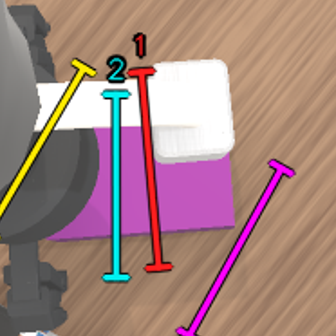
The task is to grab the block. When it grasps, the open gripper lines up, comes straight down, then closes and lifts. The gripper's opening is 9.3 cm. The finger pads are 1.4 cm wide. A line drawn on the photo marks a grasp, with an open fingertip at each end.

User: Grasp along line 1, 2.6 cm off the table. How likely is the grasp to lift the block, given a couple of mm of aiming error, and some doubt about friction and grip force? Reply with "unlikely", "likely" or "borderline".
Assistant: likely
